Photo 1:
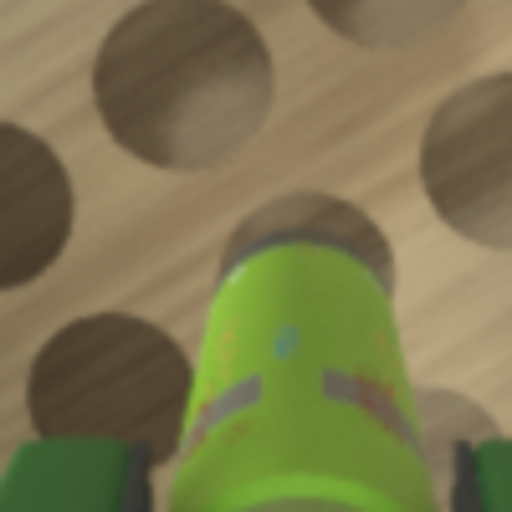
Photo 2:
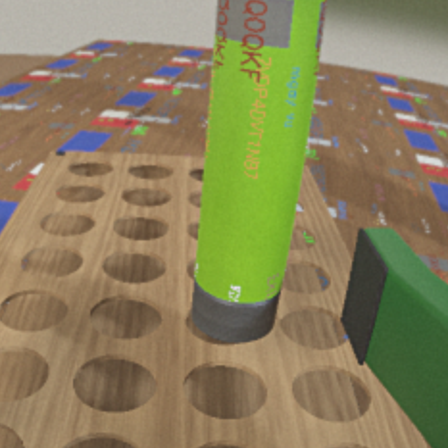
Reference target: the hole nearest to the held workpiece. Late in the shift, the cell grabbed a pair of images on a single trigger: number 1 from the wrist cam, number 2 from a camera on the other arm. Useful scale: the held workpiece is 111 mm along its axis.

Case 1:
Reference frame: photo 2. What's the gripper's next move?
Shift the held workpiece 0.8 mm right. Then slide it straight in.
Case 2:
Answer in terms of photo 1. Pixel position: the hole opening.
[307, 279]
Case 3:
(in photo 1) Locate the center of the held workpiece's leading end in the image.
[302, 312]
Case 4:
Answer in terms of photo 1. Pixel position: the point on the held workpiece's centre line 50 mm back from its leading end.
[302, 452]
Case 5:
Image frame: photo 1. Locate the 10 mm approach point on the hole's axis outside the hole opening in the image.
[307, 297]
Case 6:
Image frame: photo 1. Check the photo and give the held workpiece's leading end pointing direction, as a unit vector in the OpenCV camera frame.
[0.00, -0.36, 0.93]
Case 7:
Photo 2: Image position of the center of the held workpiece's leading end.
[232, 319]
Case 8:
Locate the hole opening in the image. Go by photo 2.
[225, 388]
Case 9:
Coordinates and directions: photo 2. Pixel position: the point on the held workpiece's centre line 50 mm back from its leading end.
[262, 91]
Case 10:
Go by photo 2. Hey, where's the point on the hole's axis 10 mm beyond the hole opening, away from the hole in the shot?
[230, 357]
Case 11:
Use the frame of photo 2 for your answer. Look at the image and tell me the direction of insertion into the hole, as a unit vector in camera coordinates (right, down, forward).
[-0.04, 0.84, 0.54]
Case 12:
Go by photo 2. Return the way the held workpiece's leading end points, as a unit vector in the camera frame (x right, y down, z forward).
[-0.05, 0.84, 0.54]
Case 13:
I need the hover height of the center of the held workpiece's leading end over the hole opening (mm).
21.2 mm
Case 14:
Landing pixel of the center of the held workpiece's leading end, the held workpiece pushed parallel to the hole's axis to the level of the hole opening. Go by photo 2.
[222, 389]
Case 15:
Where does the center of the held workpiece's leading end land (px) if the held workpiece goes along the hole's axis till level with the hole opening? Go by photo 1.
[302, 274]
